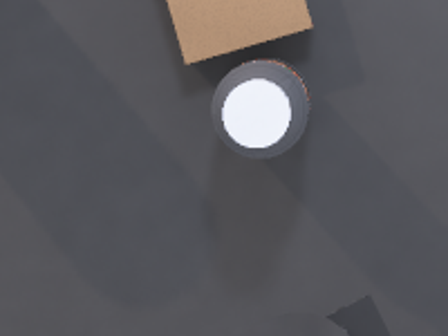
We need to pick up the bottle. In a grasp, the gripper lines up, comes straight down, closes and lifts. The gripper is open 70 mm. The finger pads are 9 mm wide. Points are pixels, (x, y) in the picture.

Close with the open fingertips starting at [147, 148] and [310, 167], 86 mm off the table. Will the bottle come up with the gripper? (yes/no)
no
